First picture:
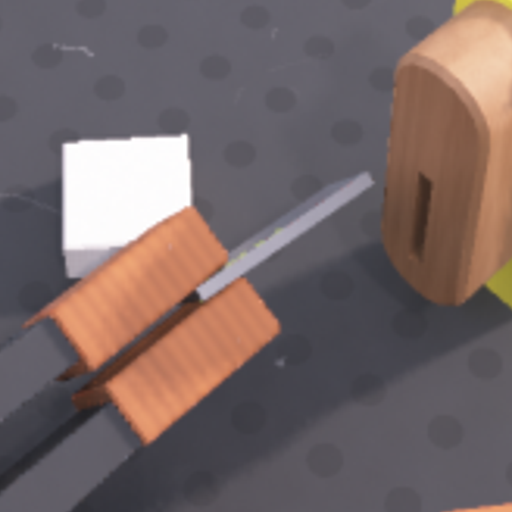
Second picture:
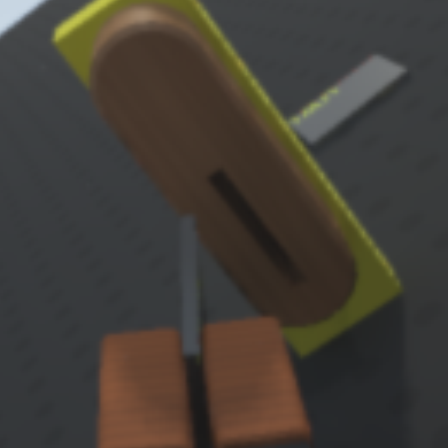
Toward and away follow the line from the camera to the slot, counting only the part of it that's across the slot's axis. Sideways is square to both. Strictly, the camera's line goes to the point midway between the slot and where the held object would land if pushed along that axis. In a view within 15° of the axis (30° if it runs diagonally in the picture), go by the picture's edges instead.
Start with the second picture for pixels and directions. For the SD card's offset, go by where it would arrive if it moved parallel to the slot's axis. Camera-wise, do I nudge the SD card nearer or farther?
nearer
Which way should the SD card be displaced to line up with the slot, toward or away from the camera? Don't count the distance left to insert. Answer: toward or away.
toward
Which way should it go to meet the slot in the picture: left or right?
Right
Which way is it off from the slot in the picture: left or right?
Left
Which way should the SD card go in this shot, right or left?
It should go right.
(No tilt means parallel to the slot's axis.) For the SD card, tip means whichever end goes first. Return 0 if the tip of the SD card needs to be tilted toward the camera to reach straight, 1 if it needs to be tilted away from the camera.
1
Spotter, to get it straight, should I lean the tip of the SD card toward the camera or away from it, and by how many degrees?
Away from the camera, 9°
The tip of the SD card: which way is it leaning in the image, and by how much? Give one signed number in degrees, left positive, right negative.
-5°
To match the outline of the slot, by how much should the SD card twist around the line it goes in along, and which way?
Anticlockwise, 30°.
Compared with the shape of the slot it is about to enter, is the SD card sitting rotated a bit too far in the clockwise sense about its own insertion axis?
Yes
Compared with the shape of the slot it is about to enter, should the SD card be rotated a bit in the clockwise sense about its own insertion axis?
No
